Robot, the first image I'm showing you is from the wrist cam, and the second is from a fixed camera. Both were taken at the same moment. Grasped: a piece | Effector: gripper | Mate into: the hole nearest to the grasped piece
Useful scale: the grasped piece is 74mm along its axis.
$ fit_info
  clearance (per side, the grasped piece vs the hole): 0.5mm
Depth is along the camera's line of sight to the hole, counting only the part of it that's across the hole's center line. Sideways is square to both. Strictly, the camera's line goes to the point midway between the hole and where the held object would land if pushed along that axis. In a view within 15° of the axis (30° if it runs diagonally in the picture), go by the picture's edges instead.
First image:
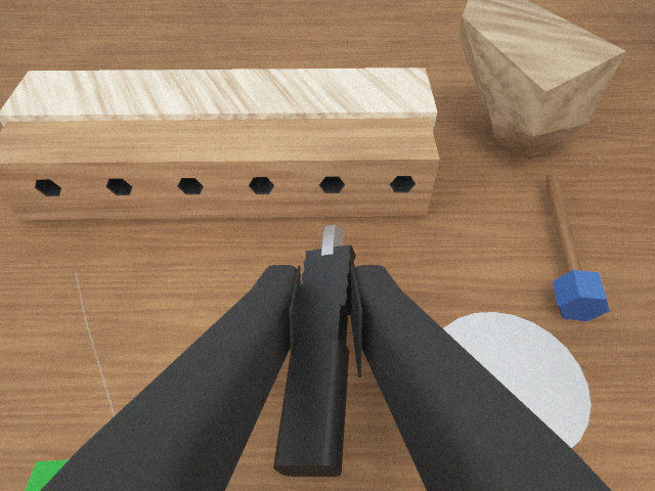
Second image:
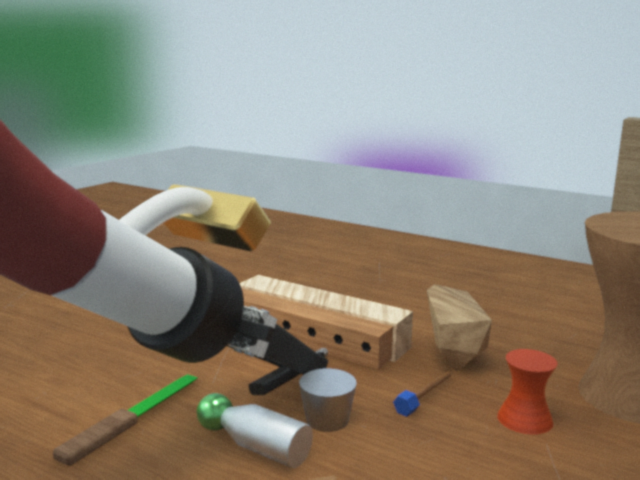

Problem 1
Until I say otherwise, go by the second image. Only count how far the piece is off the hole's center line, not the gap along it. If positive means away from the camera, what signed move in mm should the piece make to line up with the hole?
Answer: -2 mm
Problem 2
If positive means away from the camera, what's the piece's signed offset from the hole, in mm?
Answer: +2 mm
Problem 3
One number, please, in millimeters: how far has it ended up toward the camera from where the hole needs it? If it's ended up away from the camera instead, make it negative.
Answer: -2 mm
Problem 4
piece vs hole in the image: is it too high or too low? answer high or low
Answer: low
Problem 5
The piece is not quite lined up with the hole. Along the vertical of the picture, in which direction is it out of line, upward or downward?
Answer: Downward
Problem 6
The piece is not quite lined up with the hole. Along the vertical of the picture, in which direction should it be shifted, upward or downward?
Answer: Upward
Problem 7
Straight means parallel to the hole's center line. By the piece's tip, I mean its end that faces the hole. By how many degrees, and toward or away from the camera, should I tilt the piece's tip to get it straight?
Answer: 4.3 degrees, away from the camera.
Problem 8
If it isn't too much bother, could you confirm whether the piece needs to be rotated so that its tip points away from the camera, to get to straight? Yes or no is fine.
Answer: Yes
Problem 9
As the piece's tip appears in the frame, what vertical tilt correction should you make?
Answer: Tip tilted up
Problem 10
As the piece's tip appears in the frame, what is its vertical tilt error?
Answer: Tip tilted down
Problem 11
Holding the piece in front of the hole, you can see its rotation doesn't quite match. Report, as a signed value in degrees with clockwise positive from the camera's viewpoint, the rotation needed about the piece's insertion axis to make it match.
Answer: +18.3 degrees
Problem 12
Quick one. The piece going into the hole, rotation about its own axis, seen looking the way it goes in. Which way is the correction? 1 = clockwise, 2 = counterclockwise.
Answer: 1
